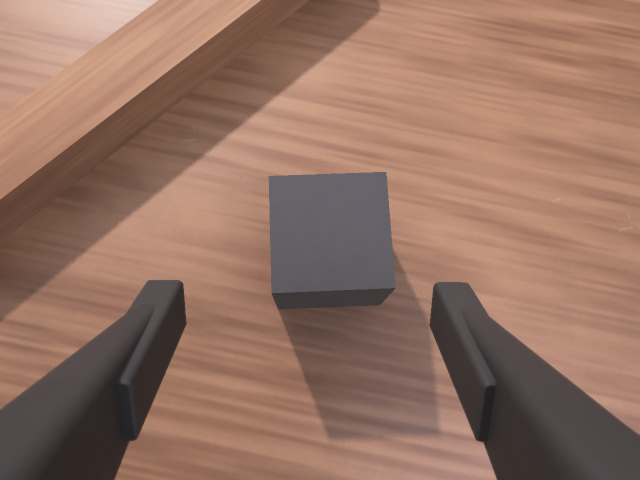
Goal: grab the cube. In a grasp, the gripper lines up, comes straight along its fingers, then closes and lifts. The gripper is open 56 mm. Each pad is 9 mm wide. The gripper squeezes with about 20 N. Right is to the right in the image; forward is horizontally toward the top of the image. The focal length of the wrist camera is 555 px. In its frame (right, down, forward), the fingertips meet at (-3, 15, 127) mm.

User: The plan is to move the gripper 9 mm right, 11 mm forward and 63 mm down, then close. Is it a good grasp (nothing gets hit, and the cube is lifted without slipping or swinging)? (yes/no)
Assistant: yes
